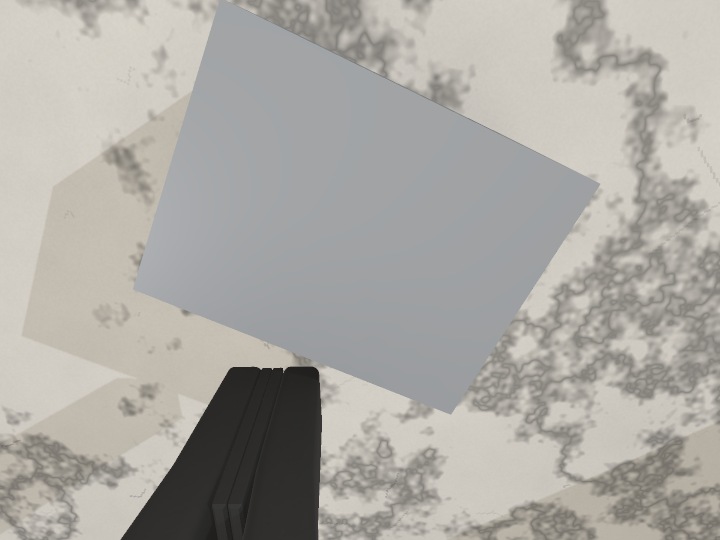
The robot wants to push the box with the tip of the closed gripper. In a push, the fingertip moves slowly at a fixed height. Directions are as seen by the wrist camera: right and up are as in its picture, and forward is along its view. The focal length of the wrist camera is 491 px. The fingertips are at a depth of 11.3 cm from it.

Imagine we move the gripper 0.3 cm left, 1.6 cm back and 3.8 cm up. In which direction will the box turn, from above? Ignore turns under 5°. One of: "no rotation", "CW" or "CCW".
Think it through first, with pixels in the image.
The push goes from (276, 398) to (245, 225).
In the image, it goes mostly up.
The center of mass is at (358, 200). Projected to the push's height, it's at (356, 220).
The push's line passes left of the center of mass.
Pushing up, left of the center of mass, turns it clockwise.
Answer: CW
